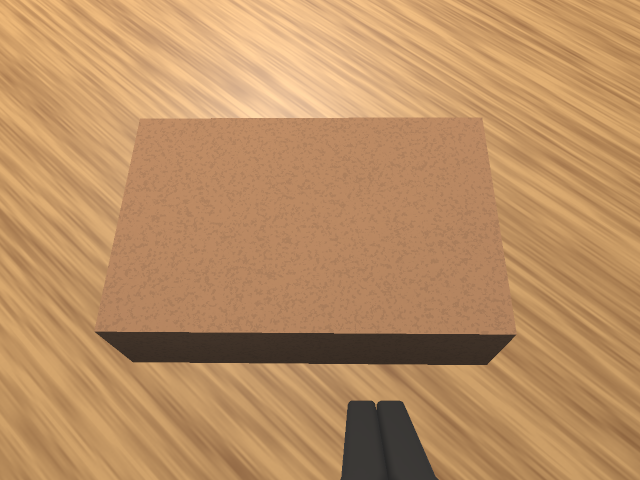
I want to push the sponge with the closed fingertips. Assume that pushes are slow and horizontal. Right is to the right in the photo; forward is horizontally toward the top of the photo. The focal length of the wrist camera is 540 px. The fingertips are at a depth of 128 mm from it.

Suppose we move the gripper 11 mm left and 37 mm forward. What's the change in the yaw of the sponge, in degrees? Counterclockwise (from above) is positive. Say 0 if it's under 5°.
0
